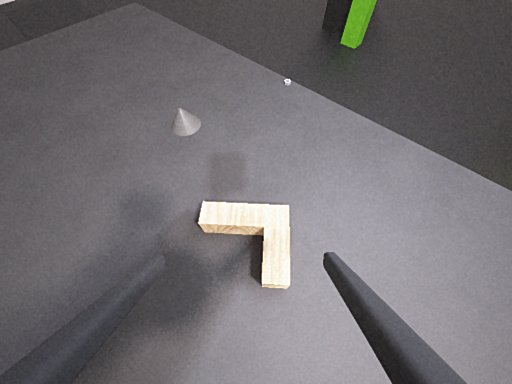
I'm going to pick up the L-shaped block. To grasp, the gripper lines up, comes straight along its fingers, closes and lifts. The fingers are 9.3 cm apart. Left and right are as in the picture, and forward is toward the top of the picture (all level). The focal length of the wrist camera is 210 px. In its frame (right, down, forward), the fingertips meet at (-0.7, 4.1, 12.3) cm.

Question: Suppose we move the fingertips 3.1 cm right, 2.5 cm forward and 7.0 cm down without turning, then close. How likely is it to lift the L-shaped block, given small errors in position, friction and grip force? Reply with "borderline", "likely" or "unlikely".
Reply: unlikely

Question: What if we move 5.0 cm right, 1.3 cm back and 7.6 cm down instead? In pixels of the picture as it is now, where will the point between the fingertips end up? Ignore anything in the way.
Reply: (307, 295)

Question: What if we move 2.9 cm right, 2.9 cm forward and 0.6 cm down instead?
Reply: (288, 218)
